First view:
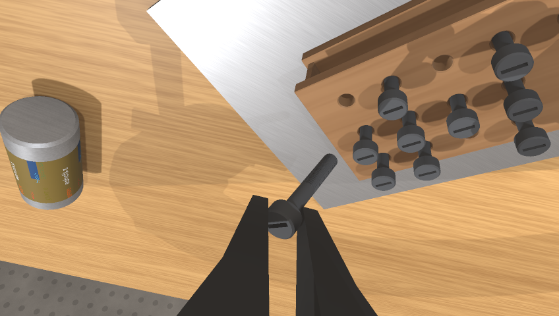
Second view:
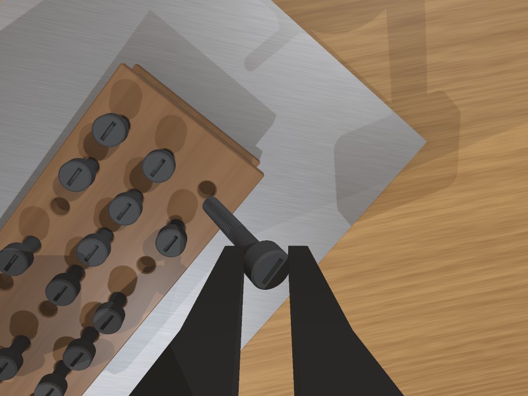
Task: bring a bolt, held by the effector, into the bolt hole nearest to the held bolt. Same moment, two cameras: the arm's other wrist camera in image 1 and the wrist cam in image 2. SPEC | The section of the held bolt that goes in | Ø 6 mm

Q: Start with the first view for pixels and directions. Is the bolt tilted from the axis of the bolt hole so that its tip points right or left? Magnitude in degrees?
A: 18.8° right
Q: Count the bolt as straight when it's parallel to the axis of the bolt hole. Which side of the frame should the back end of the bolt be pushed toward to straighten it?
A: Right
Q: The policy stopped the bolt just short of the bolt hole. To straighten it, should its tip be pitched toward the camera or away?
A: Its tip should be pitched toward the camera.
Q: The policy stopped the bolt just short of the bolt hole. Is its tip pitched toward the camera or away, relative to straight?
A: Its tip is pitched away from the camera.
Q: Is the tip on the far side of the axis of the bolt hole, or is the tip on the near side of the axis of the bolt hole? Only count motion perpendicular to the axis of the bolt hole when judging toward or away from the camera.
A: Far side
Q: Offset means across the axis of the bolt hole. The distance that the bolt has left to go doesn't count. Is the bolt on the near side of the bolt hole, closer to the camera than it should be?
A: No
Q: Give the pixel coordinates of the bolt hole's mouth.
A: [346, 100]
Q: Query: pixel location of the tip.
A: [330, 159]
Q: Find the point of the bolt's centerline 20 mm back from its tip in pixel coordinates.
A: [309, 186]
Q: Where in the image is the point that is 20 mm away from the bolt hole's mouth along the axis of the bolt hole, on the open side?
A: [344, 131]
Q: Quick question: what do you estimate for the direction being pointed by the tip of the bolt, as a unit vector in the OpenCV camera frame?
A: [0.48, -0.47, 0.74]
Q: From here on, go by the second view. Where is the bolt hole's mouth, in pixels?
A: [206, 190]
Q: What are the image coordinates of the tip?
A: [210, 204]
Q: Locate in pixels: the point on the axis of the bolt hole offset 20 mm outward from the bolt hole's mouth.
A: [203, 204]
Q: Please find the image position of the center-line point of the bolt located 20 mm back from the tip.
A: [235, 231]
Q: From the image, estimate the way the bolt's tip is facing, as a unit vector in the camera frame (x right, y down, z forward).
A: [-0.46, -0.37, 0.81]
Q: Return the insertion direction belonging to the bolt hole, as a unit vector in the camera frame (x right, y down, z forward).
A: [-0.08, -0.27, 0.96]
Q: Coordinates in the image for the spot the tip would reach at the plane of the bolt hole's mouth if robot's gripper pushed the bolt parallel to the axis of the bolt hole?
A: [214, 180]
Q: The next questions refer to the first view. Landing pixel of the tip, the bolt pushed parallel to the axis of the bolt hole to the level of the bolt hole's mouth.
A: [336, 105]
